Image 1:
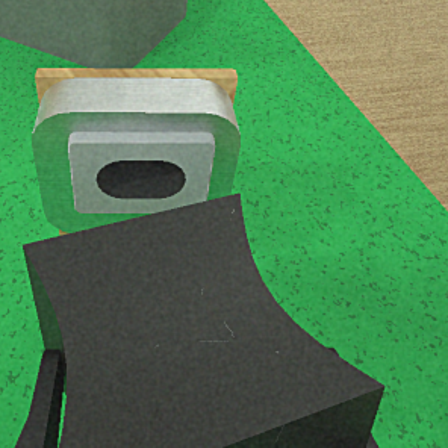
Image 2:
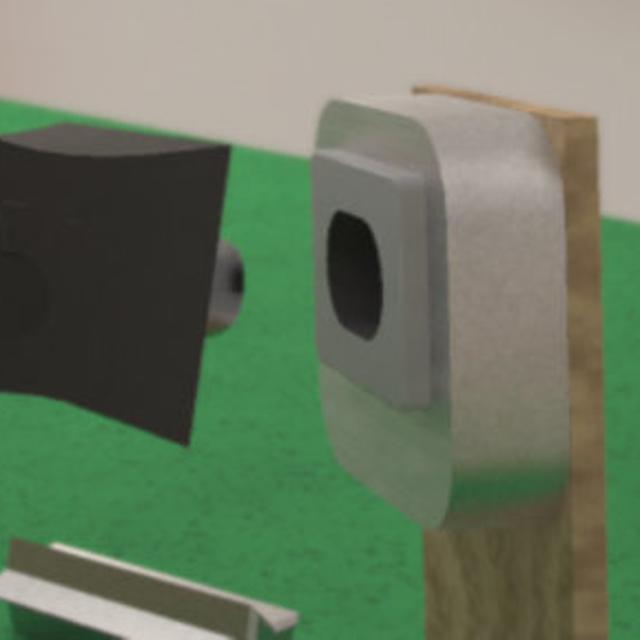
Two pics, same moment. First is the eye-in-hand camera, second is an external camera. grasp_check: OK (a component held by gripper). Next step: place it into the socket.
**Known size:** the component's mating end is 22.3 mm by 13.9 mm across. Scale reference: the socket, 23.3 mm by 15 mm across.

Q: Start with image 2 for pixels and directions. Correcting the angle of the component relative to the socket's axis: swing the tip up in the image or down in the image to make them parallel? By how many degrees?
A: 9° up

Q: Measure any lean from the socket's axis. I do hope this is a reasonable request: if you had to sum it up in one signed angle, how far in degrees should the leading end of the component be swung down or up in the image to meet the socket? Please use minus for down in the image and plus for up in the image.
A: +9°

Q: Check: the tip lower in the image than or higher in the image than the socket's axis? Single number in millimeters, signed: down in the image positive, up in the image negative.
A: 0.2

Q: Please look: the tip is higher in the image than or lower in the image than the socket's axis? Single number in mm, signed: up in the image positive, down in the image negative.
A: -0.2

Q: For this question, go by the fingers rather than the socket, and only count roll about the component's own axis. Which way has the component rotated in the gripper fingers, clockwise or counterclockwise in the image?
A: Counterclockwise

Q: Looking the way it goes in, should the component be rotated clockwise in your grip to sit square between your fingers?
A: Yes

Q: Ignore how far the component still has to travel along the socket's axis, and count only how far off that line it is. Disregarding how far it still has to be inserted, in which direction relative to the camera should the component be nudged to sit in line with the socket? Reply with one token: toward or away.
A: toward

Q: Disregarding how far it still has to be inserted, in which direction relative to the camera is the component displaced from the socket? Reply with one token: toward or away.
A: away

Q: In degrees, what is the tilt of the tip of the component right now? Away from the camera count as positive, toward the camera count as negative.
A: +17°
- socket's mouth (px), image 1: [141, 180]
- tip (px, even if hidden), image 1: [127, 242]
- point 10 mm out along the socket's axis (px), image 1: [141, 212]
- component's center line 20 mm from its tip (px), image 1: [153, 316]
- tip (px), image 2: [205, 284]
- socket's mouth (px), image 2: [353, 274]
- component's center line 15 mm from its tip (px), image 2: [99, 271]
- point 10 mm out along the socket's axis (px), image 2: [274, 278]
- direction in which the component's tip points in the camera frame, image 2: [0.92, 0.13, 0.36]
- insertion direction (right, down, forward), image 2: [0.99, -0.05, 0.09]
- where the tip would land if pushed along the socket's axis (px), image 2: [345, 276]
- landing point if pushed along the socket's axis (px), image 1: [128, 182]
